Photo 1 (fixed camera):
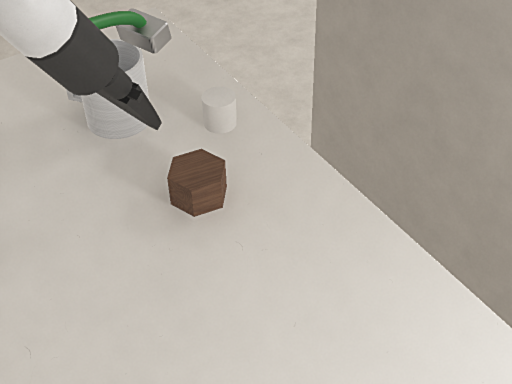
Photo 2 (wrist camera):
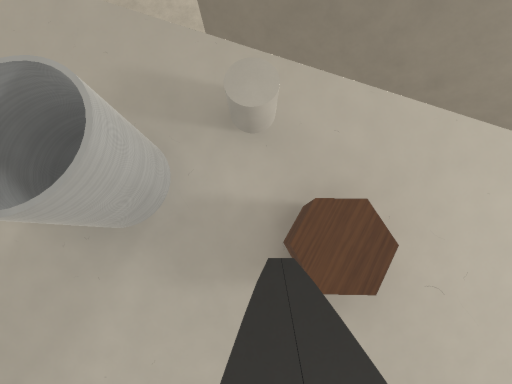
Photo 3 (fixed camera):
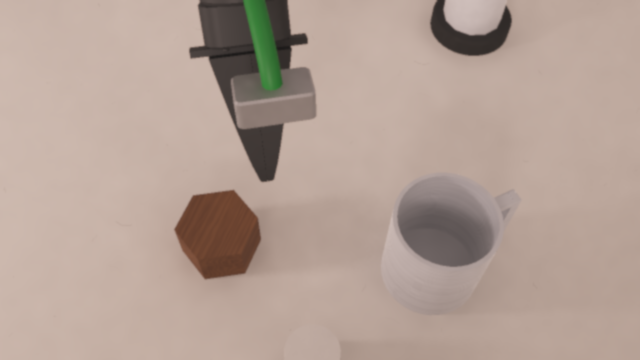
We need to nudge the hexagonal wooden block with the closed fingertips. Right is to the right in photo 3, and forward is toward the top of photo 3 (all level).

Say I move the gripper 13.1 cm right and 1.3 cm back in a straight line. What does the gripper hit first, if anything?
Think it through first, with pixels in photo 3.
Path of the gripper's tip: (267, 179) to (426, 194)
Height above the table: 9.3 cm to 9.3 cm
After 10.6 cm, a finger hits the mug at (403, 191).
Answer: The mug
